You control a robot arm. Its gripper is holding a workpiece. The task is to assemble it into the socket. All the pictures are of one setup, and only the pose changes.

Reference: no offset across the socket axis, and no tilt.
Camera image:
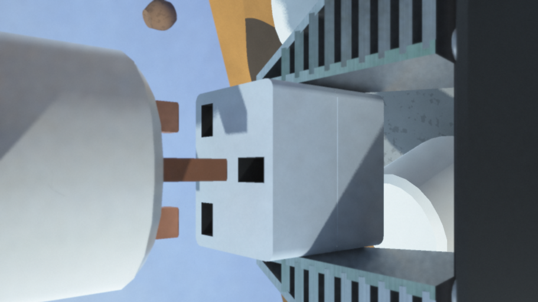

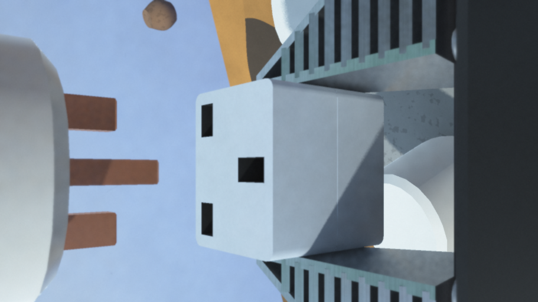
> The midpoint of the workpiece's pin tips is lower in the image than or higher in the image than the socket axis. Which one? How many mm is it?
0 mm

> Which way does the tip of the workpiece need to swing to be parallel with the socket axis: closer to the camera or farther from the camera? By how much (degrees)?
0°

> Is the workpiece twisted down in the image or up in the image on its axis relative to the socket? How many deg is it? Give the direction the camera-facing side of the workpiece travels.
0°

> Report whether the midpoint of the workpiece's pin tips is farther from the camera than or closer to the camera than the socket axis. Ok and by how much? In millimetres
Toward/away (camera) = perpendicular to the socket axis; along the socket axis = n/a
0 mm
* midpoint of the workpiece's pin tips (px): (132, 171)
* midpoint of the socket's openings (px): (230, 169)

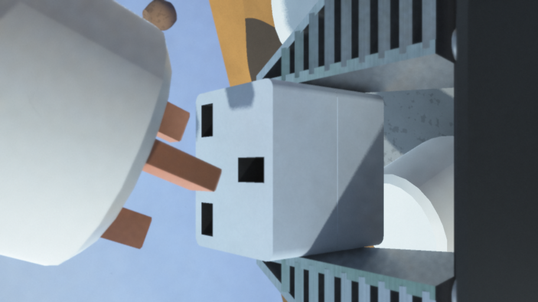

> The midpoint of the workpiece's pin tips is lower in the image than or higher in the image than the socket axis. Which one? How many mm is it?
2 mm lower

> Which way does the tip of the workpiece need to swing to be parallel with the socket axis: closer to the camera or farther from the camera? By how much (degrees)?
1° closer

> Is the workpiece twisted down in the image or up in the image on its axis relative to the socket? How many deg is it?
0°

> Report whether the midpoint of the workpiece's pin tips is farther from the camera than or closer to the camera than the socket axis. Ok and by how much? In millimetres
5 mm closer
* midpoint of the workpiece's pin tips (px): (186, 180)
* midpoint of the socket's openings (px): (230, 169)

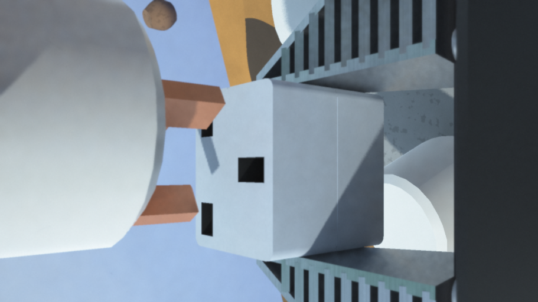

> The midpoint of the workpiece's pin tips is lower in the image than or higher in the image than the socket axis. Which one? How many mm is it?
8 mm higher

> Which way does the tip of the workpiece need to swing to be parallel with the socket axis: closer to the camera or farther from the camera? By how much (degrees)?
0°

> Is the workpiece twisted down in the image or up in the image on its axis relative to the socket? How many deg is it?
31° up
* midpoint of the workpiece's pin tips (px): (198, 131)
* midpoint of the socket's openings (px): (230, 169)

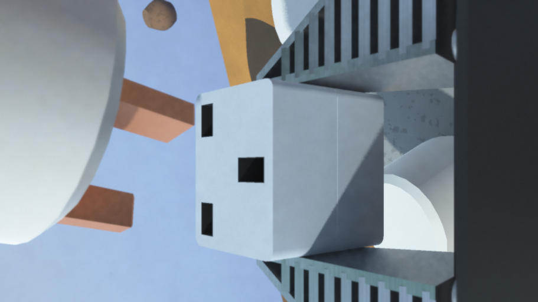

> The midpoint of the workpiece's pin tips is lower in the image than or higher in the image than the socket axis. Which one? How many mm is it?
5 mm higher

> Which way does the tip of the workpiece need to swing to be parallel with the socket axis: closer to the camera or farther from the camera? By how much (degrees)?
3° closer

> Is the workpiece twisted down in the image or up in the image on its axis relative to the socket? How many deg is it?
19° up

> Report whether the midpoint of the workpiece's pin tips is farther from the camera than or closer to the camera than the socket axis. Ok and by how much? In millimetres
5 mm closer
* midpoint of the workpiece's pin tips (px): (159, 140)
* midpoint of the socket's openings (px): (230, 169)

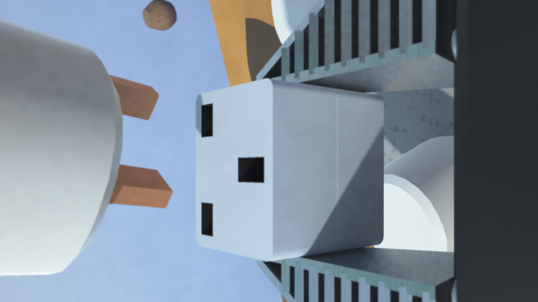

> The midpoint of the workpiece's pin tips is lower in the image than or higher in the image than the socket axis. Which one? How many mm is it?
0 mm

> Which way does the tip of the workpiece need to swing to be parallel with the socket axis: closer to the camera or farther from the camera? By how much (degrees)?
6° closer

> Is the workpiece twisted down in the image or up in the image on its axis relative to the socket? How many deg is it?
31° down

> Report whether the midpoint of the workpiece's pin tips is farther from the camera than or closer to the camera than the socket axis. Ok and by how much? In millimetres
12 mm farther
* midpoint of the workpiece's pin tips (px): (149, 169)
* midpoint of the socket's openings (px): (230, 169)
